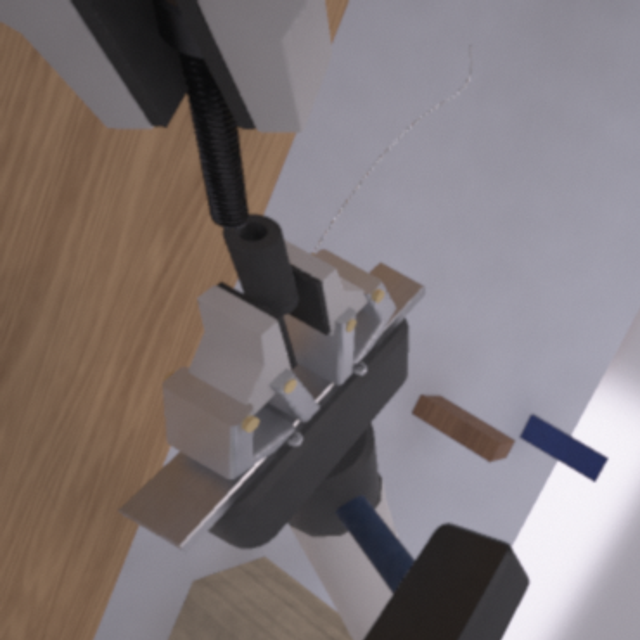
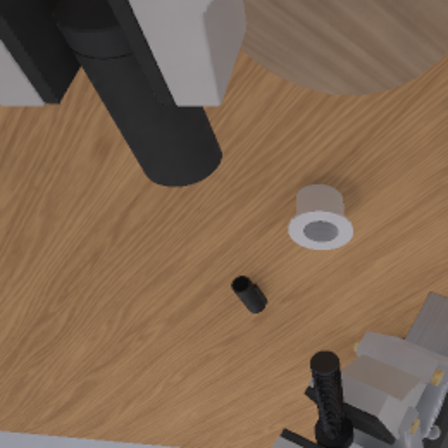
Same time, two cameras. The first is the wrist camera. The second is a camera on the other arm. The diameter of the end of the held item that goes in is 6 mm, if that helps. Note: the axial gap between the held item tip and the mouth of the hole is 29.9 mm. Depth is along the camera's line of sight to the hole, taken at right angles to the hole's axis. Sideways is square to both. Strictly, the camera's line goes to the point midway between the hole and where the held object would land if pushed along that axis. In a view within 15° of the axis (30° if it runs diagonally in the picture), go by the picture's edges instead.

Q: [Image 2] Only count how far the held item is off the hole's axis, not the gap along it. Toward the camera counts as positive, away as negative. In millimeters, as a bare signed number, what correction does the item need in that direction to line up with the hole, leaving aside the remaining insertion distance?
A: -28.2
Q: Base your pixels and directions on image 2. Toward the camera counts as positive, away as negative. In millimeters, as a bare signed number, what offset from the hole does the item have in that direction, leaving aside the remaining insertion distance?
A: 28.2
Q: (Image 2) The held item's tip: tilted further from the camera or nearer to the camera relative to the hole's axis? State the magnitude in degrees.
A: 0°
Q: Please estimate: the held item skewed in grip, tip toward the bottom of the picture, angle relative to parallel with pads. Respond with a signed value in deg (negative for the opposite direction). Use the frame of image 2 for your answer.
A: -18
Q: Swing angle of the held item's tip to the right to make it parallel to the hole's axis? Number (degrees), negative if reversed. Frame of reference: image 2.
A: -7
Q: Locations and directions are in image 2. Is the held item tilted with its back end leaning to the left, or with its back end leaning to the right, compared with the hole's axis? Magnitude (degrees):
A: left, 7°
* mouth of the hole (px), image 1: (252, 231)
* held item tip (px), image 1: (230, 218)
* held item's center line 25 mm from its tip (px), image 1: (206, 67)
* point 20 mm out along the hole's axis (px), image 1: (230, 157)
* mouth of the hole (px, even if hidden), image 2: (184, 162)
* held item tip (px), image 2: (324, 361)
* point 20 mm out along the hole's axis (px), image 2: (226, 245)
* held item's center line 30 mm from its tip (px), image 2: (334, 431)
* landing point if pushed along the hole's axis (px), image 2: (285, 257)
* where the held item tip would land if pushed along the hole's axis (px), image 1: (267, 328)
